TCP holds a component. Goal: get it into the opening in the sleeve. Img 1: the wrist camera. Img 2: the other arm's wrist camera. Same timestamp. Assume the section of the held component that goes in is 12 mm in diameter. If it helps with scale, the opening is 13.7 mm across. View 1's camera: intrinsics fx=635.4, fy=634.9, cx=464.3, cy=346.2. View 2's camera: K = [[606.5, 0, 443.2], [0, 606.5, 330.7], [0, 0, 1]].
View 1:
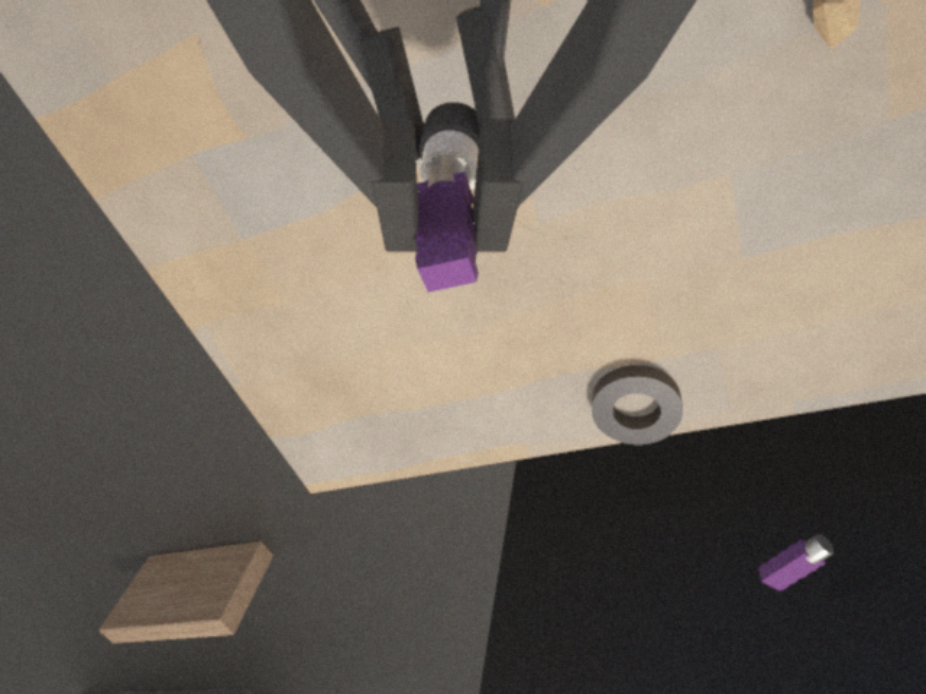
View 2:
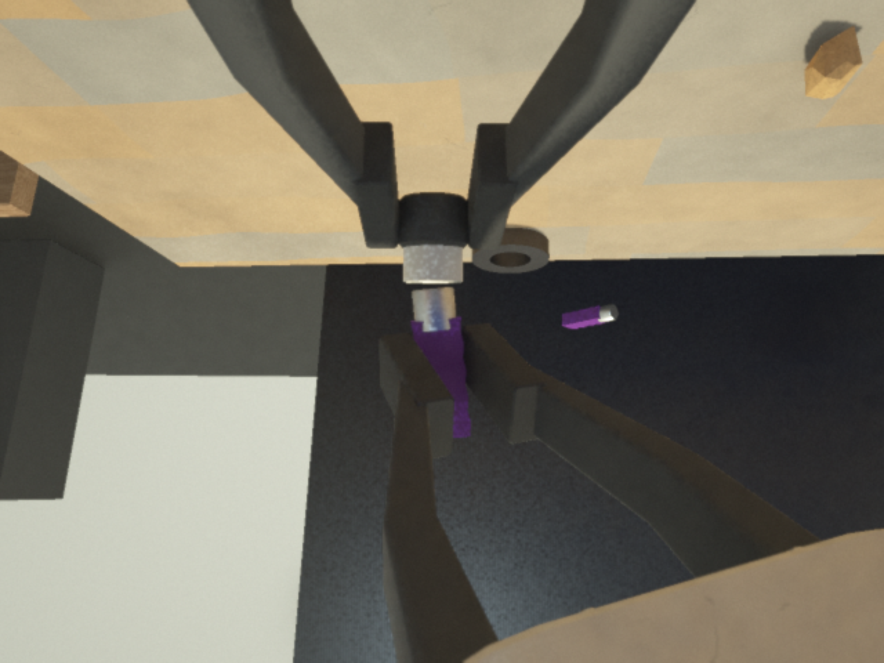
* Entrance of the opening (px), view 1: [448, 174]
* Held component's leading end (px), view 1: [445, 172]
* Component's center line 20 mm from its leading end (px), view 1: [446, 216]
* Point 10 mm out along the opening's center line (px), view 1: [445, 195]
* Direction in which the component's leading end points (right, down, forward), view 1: [-0.03, -0.78, 0.62]
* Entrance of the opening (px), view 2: [432, 281]
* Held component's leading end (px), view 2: [432, 288]
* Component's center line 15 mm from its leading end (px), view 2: [437, 340]
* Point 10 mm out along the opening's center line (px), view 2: [432, 315]
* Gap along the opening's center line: 2.2 mm
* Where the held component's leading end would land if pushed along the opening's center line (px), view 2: [432, 281]
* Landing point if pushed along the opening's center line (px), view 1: [445, 167]

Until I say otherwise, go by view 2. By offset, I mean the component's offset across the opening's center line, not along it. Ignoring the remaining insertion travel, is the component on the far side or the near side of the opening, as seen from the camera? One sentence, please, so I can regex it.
It is on the near side.

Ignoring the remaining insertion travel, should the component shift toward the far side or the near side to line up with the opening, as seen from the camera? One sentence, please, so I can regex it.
It should shift toward the far side.

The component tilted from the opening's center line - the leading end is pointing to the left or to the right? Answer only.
Left

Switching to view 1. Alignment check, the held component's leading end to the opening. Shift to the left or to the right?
Right

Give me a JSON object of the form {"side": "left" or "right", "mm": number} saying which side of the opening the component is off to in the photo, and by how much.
{"side": "left", "mm": 1.2}
